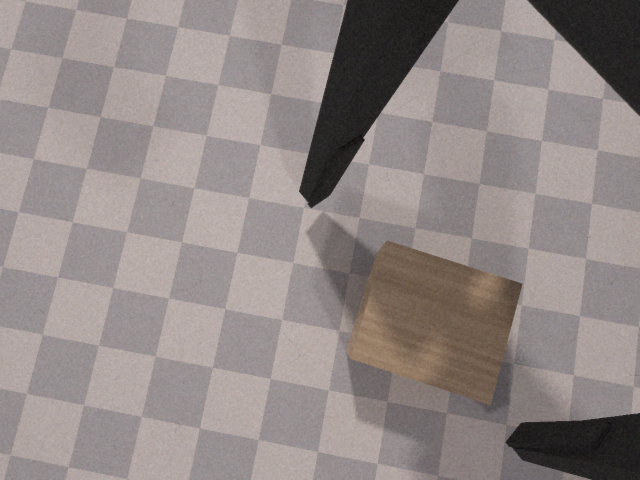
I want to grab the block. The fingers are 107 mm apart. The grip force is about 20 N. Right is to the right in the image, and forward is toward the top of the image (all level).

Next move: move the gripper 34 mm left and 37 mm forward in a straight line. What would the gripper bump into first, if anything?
The block
